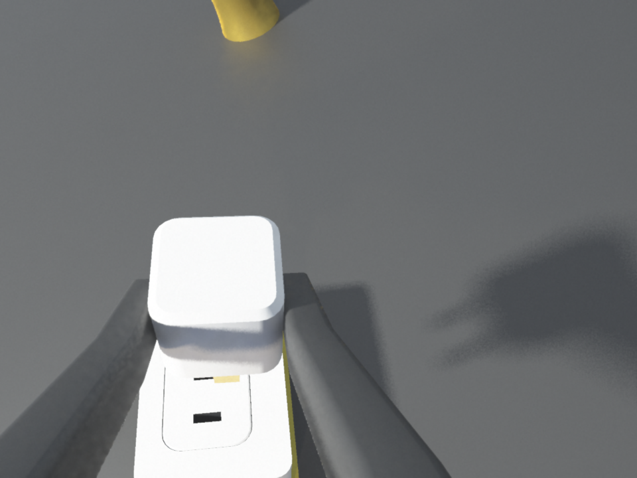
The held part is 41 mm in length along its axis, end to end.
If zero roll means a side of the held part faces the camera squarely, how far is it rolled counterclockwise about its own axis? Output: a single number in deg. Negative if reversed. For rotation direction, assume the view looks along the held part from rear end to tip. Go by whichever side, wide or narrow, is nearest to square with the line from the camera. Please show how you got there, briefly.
Across its tip, its midline runs from x=214, y=358 to x=239, y=357
Square to the camera, that would run from x=214, y=359 to x=239, y=355
So it's rolled about 5° clockwise
=> -5
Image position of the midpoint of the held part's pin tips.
x=227, y=357
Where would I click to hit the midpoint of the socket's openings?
x=207, y=395
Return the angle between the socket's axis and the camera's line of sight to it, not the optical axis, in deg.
26 degrees
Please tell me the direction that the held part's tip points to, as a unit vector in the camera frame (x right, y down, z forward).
[-0.06, 0.62, 0.78]
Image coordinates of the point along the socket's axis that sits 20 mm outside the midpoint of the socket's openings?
x=199, y=360
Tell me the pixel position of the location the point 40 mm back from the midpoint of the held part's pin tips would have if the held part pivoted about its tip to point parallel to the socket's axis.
x=213, y=262
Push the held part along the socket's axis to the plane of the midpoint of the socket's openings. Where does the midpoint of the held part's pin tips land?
x=231, y=392
